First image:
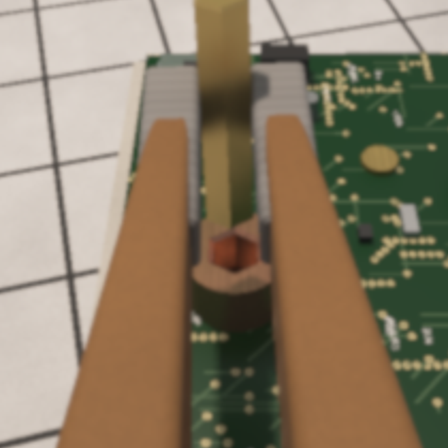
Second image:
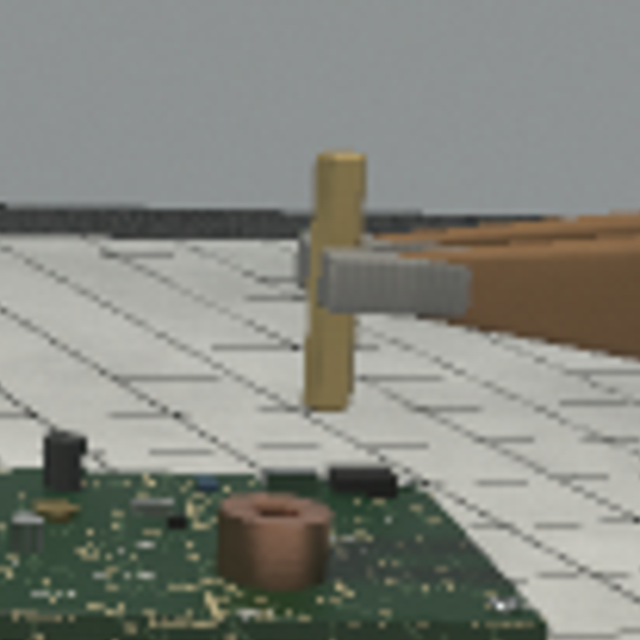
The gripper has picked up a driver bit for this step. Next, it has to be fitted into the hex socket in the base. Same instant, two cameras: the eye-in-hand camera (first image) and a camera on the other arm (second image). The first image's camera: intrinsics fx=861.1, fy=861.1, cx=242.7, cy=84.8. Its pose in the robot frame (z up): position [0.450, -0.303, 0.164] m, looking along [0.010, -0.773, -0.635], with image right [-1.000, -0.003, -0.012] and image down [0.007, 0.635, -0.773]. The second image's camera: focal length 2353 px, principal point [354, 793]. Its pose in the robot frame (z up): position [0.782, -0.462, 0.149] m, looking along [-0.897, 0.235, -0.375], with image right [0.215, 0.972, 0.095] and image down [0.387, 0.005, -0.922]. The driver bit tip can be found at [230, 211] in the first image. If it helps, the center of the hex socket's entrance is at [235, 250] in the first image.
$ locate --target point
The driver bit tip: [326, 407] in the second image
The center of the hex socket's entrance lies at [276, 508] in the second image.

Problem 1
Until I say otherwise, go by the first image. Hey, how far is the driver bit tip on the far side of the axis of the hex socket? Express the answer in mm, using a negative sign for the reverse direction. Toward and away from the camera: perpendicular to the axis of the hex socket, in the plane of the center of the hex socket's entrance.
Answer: -6.1
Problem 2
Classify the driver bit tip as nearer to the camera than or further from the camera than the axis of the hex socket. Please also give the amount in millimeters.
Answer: nearer, 6.1 mm
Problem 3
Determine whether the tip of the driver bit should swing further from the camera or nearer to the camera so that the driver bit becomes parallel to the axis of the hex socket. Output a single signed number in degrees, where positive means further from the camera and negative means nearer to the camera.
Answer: 2
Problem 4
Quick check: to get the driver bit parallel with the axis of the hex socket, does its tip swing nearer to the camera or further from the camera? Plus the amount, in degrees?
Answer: further, 2°
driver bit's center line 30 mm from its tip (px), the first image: [223, 36]
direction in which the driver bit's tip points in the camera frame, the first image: [0.02, 0.79, 0.61]
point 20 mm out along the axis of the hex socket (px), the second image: [287, 375]
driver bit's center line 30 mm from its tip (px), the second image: [339, 198]
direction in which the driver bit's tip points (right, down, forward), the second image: [-0.06, 0.92, 0.39]
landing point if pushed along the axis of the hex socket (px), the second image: [317, 511]
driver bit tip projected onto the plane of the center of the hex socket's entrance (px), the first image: [232, 281]
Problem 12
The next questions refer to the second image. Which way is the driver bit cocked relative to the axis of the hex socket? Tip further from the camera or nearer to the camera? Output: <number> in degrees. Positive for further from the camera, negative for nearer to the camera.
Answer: 1
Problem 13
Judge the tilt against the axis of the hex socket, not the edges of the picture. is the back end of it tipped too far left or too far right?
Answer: left
